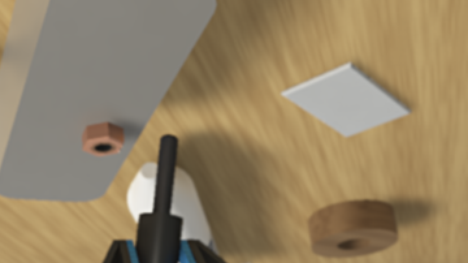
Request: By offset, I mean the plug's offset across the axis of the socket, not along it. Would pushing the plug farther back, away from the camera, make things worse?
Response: No
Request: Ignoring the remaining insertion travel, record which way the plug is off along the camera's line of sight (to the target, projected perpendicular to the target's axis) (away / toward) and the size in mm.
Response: Toward, 23.5 mm
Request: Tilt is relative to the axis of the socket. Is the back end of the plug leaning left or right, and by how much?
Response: Left, 9.9°
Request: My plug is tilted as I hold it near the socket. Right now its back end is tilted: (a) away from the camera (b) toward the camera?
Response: a
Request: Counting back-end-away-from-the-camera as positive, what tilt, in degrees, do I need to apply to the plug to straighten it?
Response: -9.8 degrees
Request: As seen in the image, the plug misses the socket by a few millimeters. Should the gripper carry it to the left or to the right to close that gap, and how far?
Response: To the left, 15.4 mm
